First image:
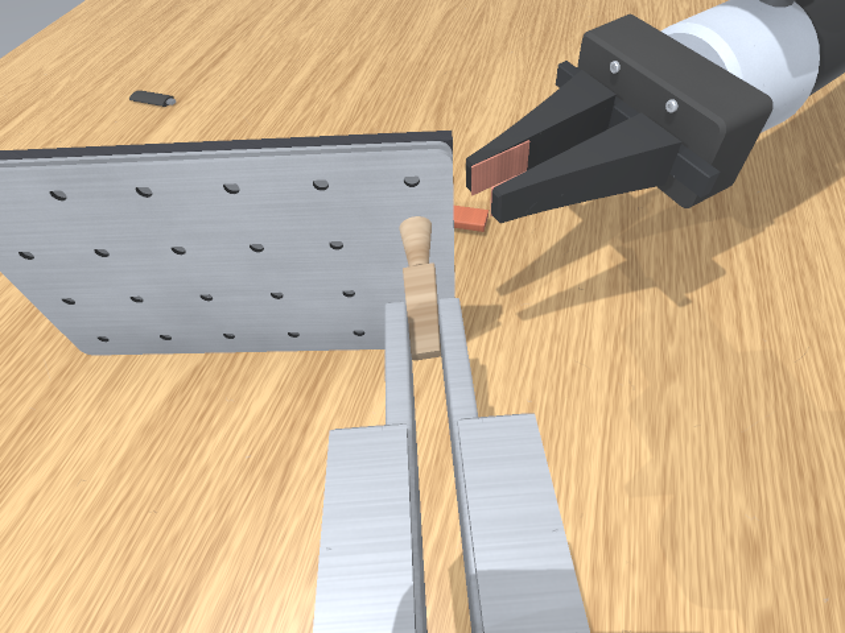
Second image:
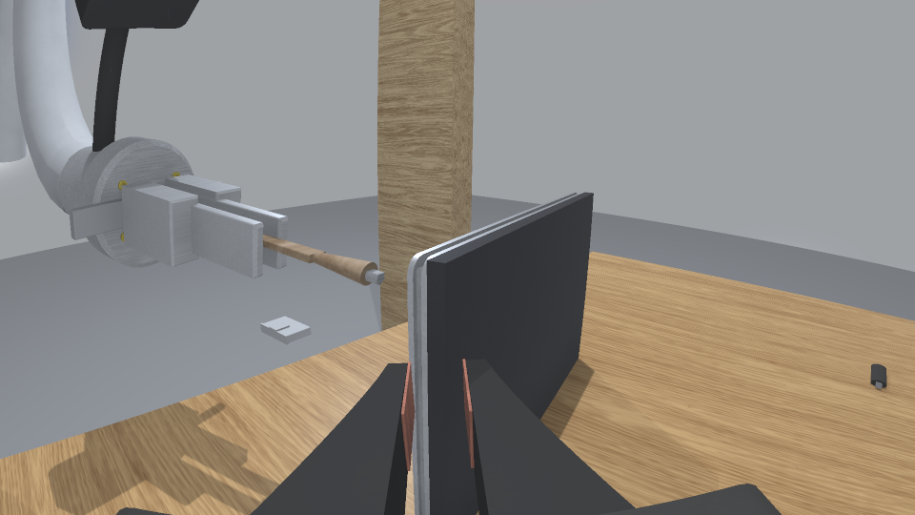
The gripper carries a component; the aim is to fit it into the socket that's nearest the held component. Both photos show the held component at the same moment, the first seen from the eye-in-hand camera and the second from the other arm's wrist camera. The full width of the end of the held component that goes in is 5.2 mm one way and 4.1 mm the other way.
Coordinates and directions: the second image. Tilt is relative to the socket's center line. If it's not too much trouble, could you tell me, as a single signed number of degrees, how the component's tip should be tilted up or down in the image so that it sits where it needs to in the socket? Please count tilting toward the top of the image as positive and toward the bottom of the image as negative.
+6°

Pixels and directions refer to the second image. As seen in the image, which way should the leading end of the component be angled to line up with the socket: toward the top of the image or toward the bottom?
top

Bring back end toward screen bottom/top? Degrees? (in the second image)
Toward screen bottom, 6°

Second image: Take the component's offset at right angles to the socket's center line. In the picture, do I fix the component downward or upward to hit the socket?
Fix it upward in the picture.

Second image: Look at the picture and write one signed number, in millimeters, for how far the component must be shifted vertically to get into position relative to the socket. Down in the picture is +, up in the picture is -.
-1.7 mm

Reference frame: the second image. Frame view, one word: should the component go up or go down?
up

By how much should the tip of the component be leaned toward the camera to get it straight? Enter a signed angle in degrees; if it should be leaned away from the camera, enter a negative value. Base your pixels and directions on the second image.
7°

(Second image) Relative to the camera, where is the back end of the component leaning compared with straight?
Toward the camera

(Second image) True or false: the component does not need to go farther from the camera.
False

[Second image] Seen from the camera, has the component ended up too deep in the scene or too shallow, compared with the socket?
Too shallow

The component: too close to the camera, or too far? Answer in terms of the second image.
Too close
